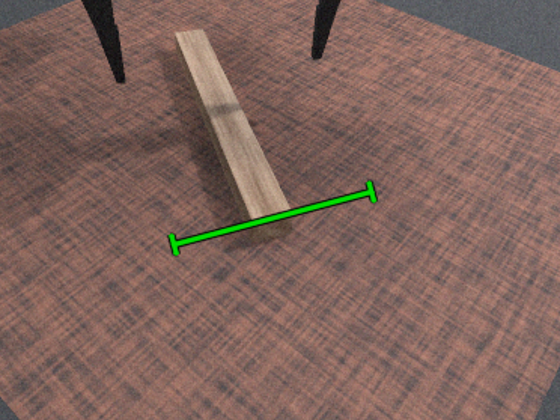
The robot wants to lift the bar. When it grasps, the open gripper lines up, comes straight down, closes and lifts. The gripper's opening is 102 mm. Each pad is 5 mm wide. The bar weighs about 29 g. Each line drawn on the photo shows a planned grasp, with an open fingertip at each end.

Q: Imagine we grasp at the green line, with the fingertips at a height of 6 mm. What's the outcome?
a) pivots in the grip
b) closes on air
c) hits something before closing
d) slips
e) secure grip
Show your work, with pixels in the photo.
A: Open fingertips: [173, 244] and [371, 191]
Way in: clear.
The fingers overlap it by 8 mm from their tips.
Width at the pads: 18 mm
Once gripped, the pads press on it head-on.
Weight: about 29 g
Center of mass: [223, 116], 80 mm horizontally from the middle of where it's gripped
The pads can hold that.
Answer: e
